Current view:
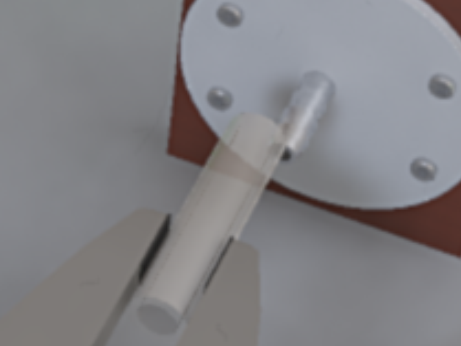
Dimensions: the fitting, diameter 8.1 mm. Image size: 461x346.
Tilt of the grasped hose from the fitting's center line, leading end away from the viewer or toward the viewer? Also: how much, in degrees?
0°
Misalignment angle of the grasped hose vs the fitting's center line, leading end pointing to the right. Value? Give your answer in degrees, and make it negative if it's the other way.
0
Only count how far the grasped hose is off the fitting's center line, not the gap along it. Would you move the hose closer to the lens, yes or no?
No
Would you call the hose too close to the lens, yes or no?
Yes
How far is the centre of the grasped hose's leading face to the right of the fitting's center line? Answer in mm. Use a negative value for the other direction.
-6.4
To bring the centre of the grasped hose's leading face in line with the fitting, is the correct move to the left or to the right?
Right
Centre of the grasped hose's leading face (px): (257, 134)
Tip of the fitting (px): (282, 153)
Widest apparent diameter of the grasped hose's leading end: 60 px
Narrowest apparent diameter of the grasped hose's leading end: 40 px
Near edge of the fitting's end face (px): (286, 145)
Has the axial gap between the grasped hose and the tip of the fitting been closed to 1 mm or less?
Yes
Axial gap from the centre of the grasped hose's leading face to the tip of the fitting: 0.1 mm
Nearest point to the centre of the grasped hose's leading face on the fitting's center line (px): (281, 154)
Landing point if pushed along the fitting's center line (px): (257, 134)
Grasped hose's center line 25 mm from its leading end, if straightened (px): (213, 215)
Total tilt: 0°
